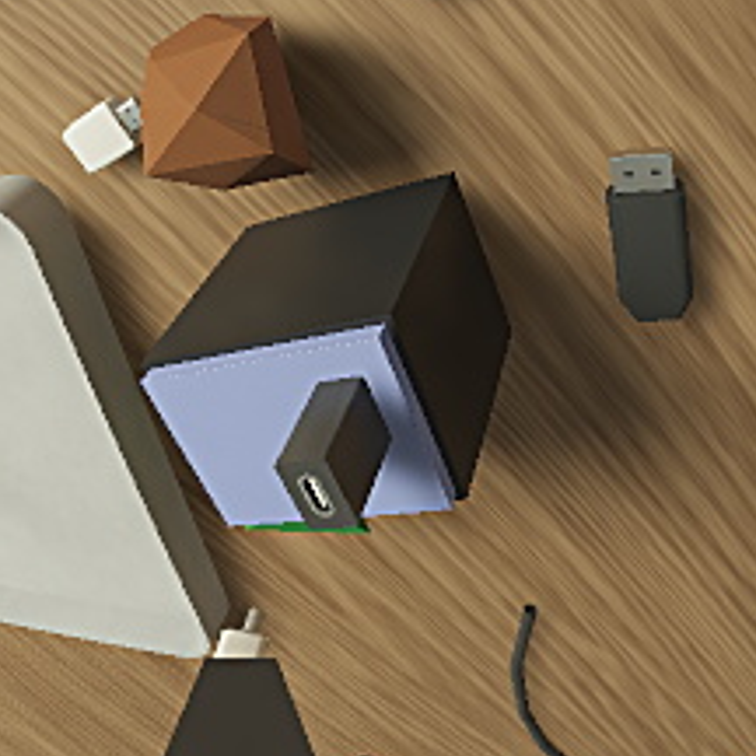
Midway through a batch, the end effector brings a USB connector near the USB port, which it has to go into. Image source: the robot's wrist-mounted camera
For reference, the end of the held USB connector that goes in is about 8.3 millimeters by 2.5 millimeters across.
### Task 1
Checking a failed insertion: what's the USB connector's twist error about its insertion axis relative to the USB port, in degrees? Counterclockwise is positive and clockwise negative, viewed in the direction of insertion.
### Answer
-28.1°
